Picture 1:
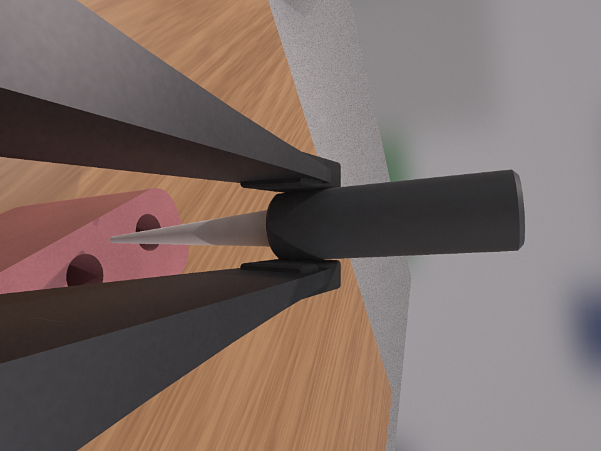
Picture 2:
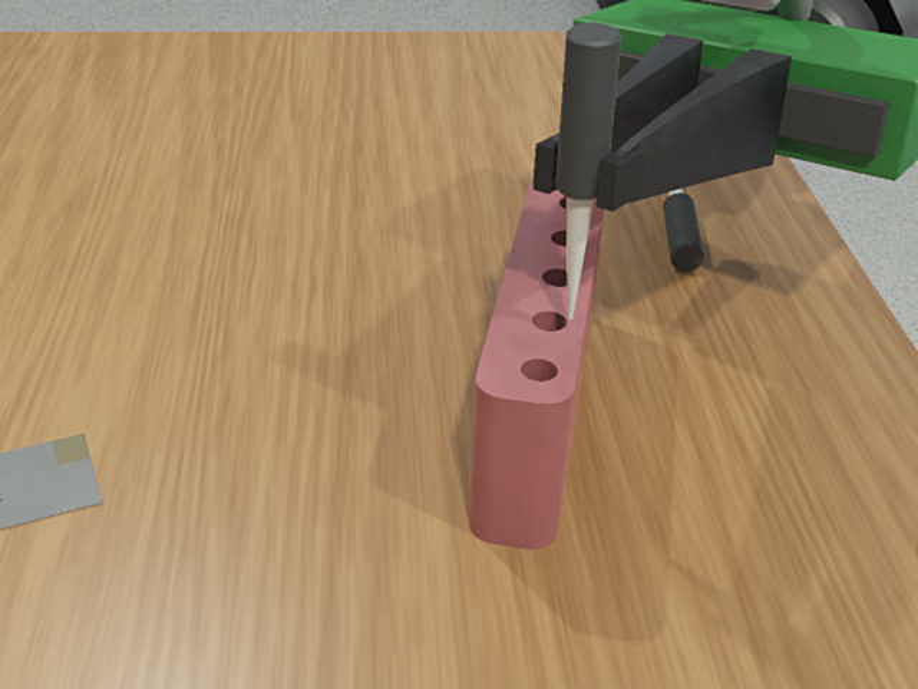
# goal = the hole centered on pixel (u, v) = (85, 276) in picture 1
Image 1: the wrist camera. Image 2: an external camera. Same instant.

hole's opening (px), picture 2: (549, 321)
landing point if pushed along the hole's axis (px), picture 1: (93, 241)
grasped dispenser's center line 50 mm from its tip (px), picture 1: (281, 227)
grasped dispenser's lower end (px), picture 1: (112, 239)
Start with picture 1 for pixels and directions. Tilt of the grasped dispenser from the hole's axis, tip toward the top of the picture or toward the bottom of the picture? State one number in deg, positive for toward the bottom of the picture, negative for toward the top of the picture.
0
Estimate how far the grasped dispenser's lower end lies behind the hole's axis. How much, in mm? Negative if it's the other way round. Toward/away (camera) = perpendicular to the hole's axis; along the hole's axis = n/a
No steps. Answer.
3
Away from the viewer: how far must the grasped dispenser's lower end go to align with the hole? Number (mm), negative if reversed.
-3
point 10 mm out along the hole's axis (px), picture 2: (551, 297)
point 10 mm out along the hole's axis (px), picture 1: (113, 274)
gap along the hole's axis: 7 mm
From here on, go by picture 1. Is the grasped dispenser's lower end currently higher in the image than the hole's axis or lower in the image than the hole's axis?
higher
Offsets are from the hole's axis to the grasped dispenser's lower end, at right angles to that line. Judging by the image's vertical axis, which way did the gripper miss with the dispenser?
Up
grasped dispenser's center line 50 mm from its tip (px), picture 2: (581, 187)
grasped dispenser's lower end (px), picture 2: (570, 317)
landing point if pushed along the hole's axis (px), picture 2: (568, 335)
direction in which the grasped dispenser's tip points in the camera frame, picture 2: [-0.01, 0.79, 0.61]
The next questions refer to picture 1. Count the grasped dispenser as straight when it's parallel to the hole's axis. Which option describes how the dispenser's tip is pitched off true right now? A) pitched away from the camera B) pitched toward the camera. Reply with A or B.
B
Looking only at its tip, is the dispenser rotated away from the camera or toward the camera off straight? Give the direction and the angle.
Toward the camera, 2°
